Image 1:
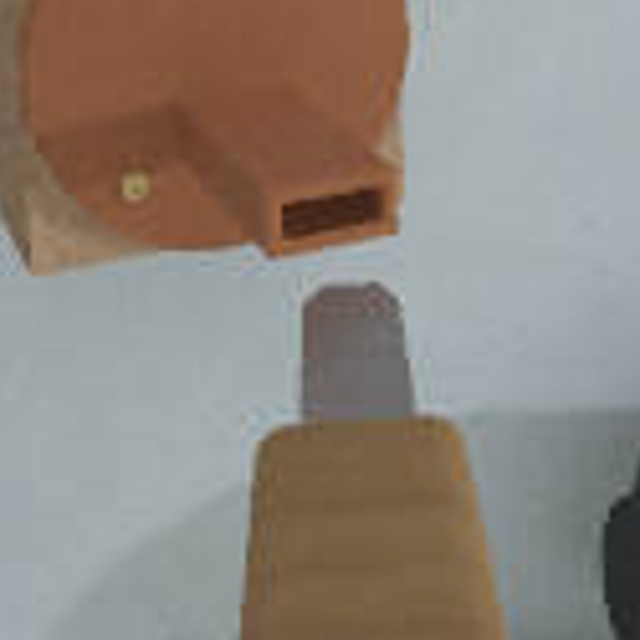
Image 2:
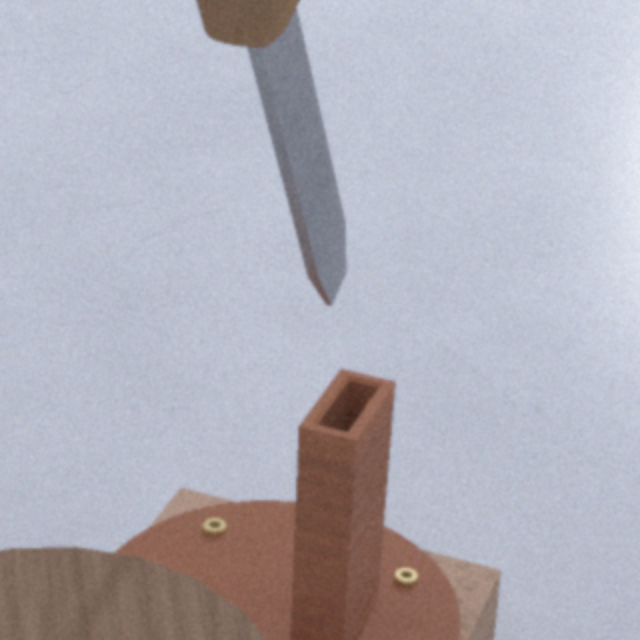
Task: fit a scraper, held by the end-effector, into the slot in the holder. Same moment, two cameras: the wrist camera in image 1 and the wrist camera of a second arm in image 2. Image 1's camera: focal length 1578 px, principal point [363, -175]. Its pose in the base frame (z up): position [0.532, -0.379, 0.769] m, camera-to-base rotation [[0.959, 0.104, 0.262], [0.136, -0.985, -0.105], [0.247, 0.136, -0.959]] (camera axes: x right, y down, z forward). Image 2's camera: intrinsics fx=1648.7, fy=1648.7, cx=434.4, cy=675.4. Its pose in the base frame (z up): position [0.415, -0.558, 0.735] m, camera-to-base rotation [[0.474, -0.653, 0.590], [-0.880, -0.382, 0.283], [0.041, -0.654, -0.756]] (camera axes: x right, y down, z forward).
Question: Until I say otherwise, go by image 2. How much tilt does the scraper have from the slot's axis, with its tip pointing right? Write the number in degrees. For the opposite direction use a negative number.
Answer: 12
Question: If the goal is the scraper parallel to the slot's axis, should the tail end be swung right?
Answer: Yes
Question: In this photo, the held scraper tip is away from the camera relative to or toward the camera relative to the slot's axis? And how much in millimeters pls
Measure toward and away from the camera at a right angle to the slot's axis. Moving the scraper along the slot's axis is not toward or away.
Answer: Toward, 6.8 mm
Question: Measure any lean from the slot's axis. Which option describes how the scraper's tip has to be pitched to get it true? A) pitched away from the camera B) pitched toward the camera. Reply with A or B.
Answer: B
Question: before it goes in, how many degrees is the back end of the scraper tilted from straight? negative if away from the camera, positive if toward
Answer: +18°
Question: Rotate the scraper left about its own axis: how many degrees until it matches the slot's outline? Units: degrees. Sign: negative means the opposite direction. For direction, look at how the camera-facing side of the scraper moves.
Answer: 0
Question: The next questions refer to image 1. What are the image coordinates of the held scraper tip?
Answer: [350, 287]
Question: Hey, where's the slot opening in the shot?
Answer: [334, 214]
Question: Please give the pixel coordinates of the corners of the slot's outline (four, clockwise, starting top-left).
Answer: [282, 206], [382, 186], [384, 222], [284, 242]
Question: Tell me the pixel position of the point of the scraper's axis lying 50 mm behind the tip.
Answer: [361, 472]
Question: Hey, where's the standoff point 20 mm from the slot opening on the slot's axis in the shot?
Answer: [392, 269]
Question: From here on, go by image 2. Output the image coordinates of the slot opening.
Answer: [348, 403]
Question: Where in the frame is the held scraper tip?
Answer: [336, 289]
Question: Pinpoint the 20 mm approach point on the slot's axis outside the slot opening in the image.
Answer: [355, 289]
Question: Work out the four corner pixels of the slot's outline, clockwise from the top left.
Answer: [348, 377], [379, 384], [347, 430], [316, 422]
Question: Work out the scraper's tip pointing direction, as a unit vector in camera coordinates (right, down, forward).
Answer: [0.12, 0.51, 0.85]
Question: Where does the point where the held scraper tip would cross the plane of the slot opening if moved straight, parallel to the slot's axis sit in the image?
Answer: [329, 425]
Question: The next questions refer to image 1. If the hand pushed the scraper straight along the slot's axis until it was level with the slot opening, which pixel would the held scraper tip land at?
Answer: [284, 220]
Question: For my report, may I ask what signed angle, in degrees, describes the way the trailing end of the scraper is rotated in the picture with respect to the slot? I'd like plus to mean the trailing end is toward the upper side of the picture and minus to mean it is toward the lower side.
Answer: +5°
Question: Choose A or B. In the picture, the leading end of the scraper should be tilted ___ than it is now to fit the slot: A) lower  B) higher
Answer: B
